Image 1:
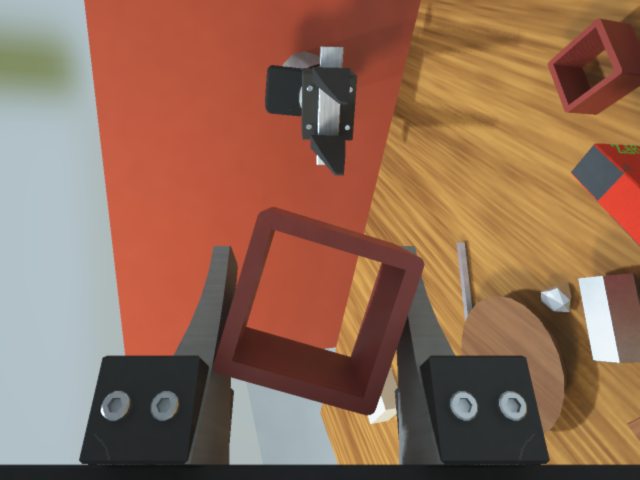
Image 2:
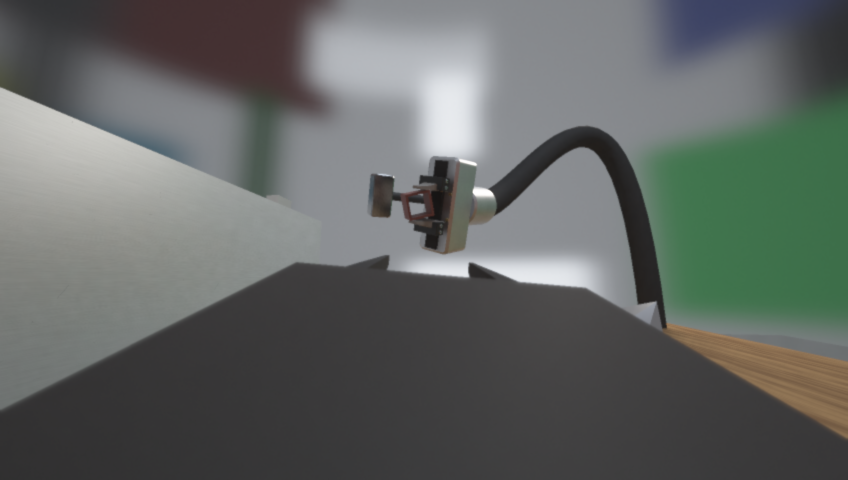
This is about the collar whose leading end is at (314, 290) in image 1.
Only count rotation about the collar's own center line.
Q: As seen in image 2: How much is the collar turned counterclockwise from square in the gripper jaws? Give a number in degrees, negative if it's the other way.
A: +17
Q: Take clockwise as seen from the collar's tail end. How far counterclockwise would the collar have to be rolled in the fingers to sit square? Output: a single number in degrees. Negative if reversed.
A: +17
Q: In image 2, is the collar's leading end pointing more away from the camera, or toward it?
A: Toward
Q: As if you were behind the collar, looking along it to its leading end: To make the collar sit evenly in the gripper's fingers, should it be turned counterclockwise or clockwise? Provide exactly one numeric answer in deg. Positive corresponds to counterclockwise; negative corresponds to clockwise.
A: +17
